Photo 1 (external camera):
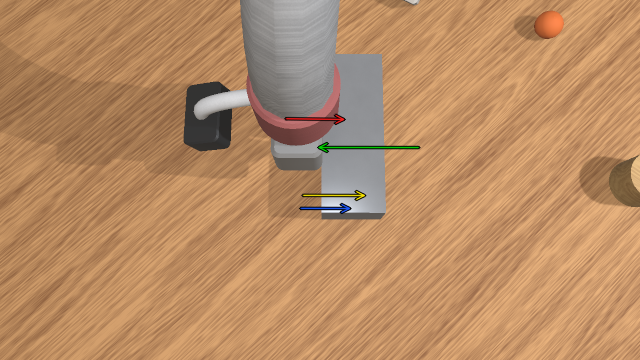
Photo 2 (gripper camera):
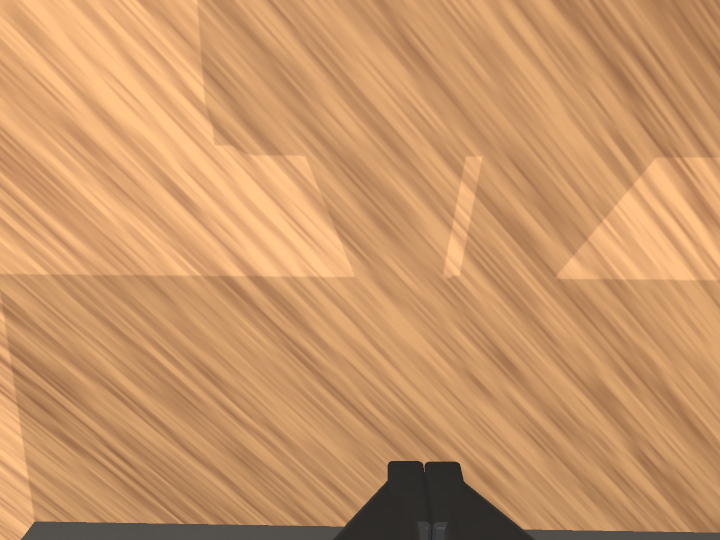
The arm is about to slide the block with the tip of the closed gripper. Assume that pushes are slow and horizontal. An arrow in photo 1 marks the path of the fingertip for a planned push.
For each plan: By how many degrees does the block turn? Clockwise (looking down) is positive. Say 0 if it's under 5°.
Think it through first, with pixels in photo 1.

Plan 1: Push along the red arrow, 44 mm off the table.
Center of mass: [351, 137]
Path: [286, 118] to [343, 119]
Looking along the push, its line passes 13 mm left of the center of mass.
Pushing on the left turns it clockwise.
Answer: 8
